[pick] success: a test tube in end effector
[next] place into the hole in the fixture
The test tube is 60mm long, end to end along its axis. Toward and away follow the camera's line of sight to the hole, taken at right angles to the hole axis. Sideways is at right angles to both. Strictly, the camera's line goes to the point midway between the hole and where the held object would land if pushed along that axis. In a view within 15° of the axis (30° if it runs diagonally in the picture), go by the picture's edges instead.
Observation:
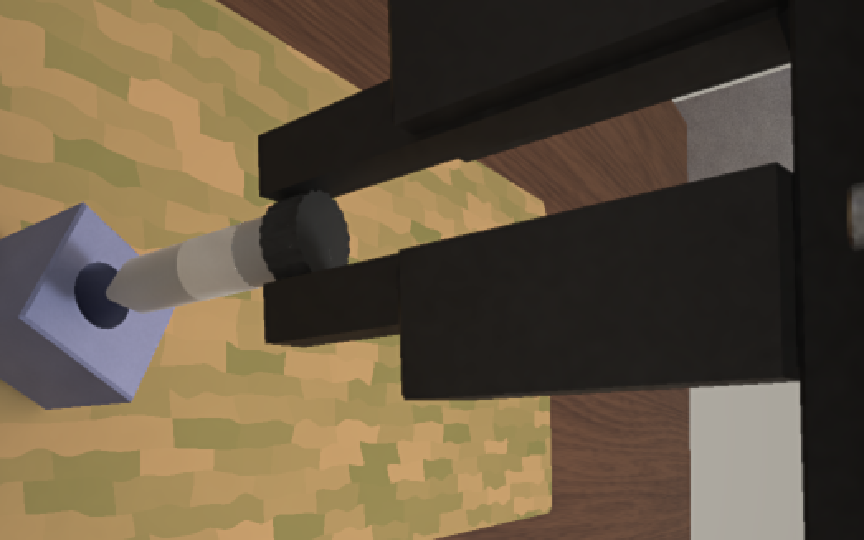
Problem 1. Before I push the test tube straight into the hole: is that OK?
Yes. It's lined up and straight, so push it straight in.

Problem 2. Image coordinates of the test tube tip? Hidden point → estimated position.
(111, 293)

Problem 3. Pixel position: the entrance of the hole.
(103, 295)

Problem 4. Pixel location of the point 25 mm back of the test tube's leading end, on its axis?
(185, 273)

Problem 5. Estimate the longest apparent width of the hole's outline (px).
69

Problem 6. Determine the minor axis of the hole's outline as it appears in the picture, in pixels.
53

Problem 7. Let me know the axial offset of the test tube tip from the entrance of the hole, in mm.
4.5

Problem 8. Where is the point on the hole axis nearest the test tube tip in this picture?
(114, 292)
